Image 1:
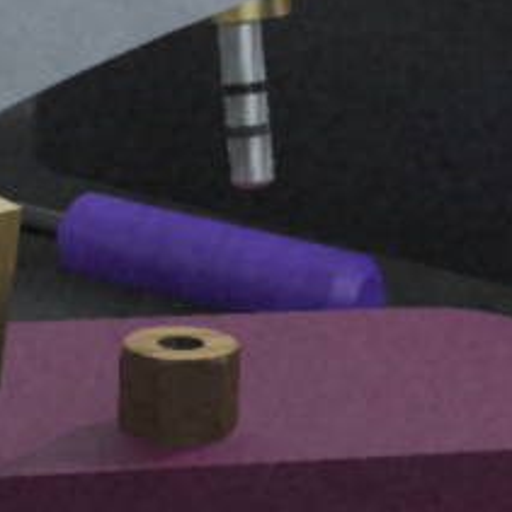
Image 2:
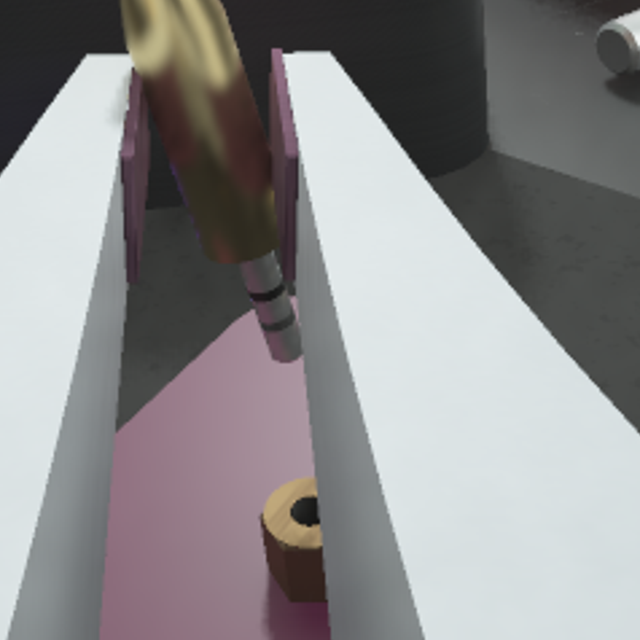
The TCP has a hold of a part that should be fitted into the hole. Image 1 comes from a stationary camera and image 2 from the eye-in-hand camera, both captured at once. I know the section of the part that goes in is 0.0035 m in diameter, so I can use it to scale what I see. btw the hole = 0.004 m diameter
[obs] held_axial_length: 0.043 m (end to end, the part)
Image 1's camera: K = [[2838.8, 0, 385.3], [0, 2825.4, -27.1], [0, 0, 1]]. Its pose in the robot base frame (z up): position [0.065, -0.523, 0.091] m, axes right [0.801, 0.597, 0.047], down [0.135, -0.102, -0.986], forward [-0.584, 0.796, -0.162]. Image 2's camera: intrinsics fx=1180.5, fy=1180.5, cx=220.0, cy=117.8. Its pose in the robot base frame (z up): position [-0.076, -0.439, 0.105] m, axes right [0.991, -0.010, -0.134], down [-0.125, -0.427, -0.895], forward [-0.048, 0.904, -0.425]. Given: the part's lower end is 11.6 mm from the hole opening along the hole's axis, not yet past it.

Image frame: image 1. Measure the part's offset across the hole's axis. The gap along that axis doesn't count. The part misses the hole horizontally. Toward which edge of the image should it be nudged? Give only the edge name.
left

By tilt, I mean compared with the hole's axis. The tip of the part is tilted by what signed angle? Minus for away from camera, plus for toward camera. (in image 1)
+6°

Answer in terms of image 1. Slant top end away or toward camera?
toward

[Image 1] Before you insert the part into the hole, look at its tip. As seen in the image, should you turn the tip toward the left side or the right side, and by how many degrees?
The left side, 7 degrees

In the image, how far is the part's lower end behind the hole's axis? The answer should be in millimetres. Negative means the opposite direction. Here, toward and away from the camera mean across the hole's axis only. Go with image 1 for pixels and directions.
+6.8

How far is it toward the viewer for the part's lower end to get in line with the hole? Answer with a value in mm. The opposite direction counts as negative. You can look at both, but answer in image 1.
+6.8
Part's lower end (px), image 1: [253, 185]
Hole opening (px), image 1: [180, 343]
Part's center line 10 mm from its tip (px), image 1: [242, 65]
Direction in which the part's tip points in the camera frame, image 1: [0.09, 0.99, 0.06]
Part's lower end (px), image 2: [289, 354]
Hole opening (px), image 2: [311, 511]
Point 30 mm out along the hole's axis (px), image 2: [274, 238]
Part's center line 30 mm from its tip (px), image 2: [194, 82]
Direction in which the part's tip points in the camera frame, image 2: [0.30, 0.86, 0.41]
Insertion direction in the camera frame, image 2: [0.13, 0.90, 0.42]
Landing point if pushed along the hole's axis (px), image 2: [302, 448]
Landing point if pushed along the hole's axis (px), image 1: [247, 321]
